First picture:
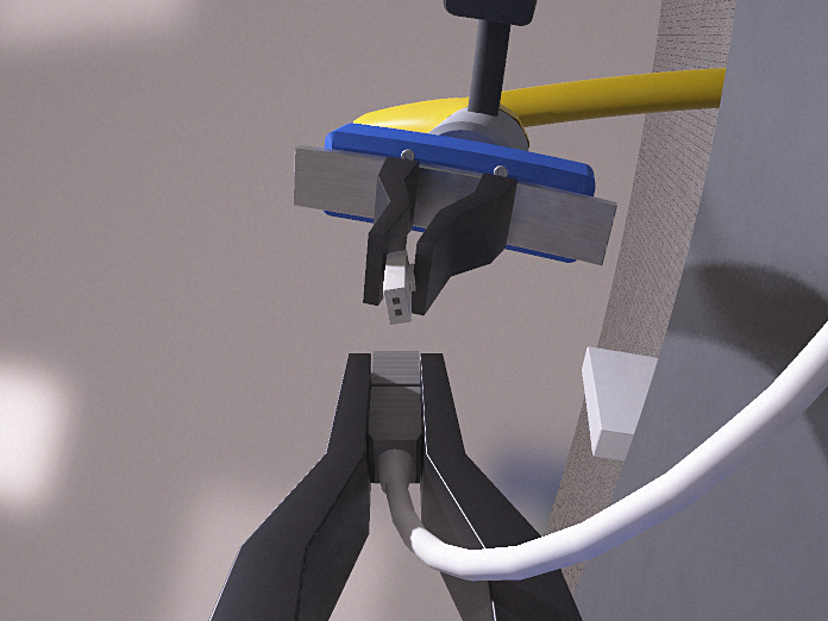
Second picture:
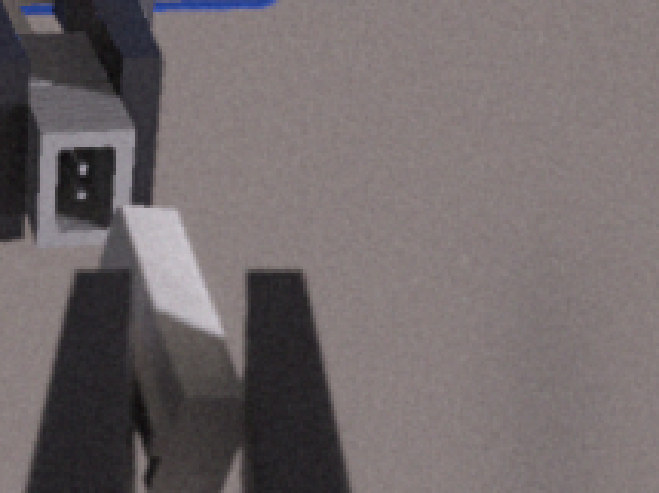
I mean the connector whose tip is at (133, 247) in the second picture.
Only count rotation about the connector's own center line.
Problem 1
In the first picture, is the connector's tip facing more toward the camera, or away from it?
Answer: toward
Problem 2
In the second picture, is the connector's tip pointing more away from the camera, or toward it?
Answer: away
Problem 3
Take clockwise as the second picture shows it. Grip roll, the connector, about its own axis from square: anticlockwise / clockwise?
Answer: clockwise
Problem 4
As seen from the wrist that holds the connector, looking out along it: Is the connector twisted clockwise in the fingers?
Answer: yes
